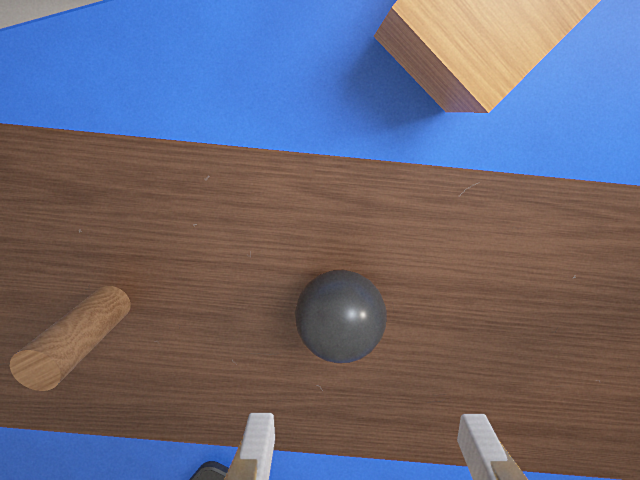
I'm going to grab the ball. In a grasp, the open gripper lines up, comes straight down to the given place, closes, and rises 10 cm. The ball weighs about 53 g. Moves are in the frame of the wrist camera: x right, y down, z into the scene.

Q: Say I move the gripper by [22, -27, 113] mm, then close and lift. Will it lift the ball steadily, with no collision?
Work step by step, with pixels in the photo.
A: Open fingertips: [337, 278] and [421, 278]
Their height above the table: 32 mm
Way in: a finger hits the ball at [336, 294].
Answer: No.

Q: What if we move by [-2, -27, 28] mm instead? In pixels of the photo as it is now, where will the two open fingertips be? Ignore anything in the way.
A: [280, 304] and [421, 304]

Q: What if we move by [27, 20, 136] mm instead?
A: [344, 348] and [419, 348]
